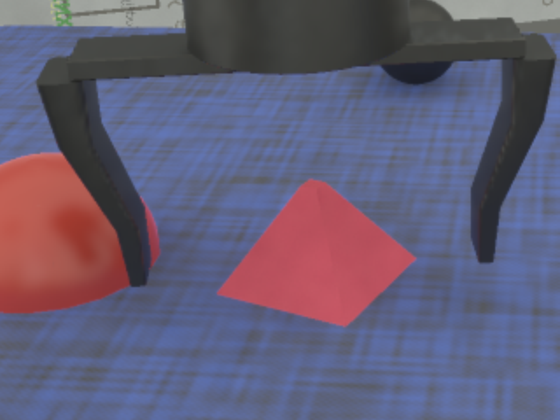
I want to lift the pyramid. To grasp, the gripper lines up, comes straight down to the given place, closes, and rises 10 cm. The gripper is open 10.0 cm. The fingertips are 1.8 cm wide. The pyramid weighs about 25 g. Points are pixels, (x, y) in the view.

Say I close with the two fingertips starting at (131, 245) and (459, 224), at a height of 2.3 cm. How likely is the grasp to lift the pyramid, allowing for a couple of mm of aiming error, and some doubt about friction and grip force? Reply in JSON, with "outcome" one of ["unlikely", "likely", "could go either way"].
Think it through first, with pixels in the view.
Way in: clear.
The fingers overlap it by 0.7 cm from their tips.
They meet a corner or a slope.
That's too steep for friction to hold.
Answer: {"outcome": "unlikely"}
